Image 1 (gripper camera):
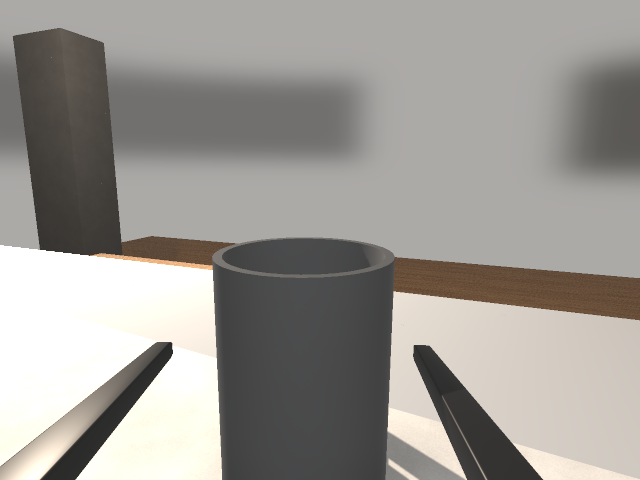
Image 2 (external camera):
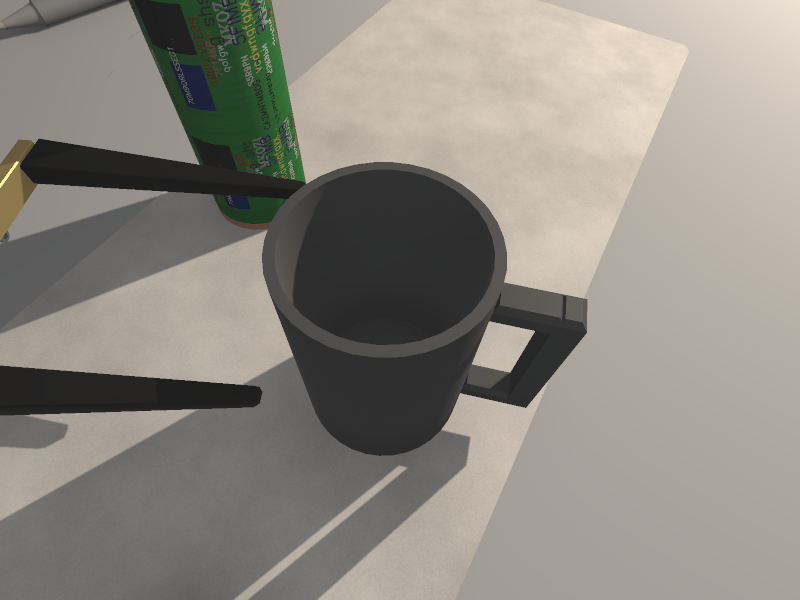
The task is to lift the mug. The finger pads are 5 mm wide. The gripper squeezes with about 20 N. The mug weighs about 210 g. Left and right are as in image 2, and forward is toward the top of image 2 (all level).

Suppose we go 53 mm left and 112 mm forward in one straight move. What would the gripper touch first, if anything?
The can
